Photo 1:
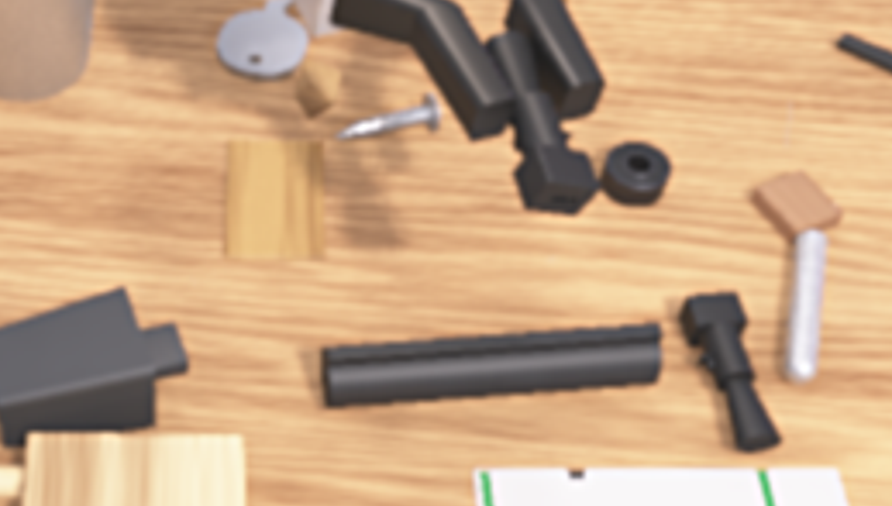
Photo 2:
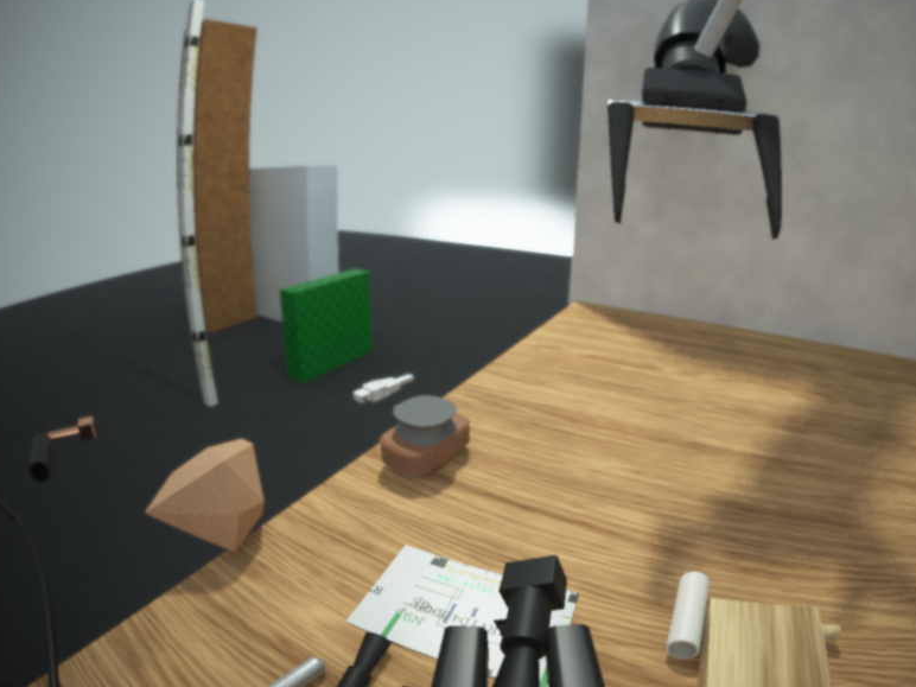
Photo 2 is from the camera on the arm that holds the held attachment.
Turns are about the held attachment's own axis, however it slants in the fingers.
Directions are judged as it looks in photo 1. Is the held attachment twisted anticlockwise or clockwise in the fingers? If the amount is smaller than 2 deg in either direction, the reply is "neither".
Clockwise

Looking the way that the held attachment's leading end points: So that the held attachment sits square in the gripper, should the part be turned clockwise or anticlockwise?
Clockwise

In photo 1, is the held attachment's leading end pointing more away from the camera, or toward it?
Toward

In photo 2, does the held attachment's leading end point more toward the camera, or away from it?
Away
